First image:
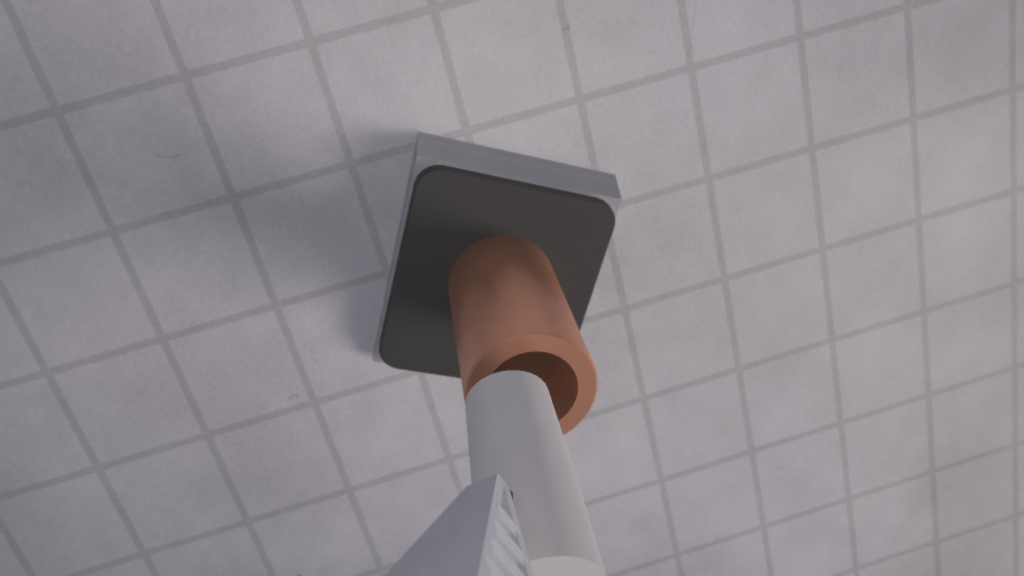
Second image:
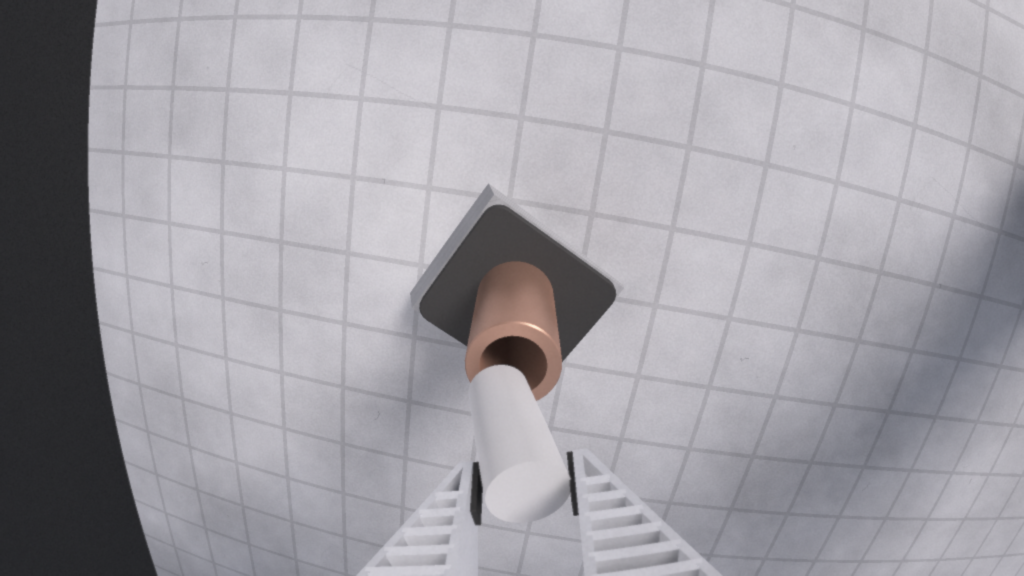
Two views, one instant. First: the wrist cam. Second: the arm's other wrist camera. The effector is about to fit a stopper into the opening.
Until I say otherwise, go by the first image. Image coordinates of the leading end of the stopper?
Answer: [507, 400]
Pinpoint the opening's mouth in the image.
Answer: [531, 392]
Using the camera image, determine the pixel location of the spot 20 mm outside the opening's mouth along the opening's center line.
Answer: [550, 457]
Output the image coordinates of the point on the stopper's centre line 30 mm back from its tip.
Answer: [535, 541]
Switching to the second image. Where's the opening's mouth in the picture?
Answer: [513, 366]
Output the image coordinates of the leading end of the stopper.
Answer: [498, 390]
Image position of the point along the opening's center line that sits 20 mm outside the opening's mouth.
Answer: [512, 407]
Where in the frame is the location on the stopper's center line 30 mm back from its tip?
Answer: [520, 466]
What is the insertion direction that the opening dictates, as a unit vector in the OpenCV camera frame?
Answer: [0.02, -0.37, 0.93]
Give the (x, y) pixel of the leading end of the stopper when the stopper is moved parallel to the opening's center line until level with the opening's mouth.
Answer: [498, 379]
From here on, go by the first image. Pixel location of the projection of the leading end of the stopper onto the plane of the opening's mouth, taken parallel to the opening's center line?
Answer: [503, 385]
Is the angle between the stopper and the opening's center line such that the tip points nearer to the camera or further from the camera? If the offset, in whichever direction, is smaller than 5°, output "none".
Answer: nearer
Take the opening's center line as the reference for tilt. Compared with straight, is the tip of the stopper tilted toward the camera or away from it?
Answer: The tip is tilted 12° toward the camera.
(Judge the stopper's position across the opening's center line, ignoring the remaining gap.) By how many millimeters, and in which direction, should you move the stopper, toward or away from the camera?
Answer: 3.2 mm away from the camera
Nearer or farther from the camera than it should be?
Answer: nearer
